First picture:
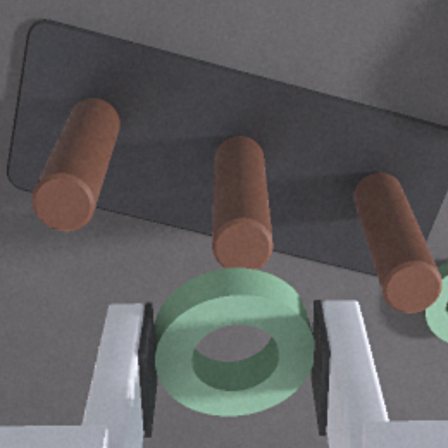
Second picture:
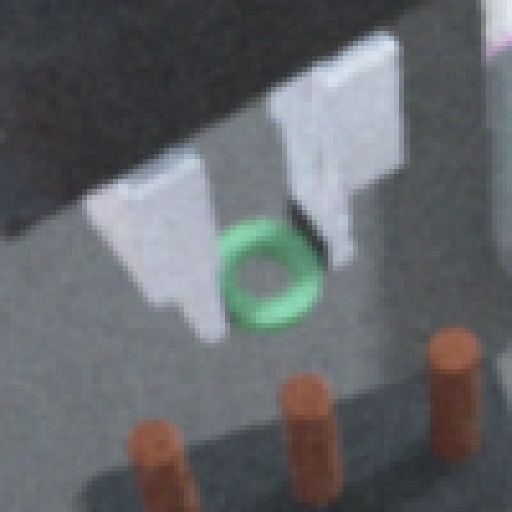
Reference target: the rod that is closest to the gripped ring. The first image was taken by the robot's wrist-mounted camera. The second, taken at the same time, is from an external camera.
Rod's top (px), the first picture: (242, 247)
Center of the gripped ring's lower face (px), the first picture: (231, 329)
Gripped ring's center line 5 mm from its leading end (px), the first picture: (234, 351)
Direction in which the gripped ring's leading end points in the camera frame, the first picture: [-0.09, -0.64, 0.77]
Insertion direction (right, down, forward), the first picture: [0.00, -0.51, 0.86]
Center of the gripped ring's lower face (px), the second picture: (261, 284)
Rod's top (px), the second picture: (304, 395)
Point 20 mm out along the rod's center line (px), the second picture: (298, 356)
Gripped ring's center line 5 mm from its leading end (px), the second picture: (263, 274)
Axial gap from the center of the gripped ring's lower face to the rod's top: 45 mm
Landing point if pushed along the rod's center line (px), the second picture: (277, 376)
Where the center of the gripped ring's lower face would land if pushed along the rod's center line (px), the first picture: (230, 212)

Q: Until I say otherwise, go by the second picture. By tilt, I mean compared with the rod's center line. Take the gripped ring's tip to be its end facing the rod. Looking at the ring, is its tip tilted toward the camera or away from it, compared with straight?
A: away

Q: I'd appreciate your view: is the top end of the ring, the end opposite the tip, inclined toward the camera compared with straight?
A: Yes

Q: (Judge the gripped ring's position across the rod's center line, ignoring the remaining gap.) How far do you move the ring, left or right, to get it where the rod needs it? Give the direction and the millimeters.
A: 5 mm right

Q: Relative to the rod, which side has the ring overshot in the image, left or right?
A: Left

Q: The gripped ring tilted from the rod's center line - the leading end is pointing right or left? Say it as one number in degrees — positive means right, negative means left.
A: -8

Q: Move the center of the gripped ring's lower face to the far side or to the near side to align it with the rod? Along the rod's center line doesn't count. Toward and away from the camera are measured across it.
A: Near side

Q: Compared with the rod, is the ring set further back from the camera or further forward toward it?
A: Further back
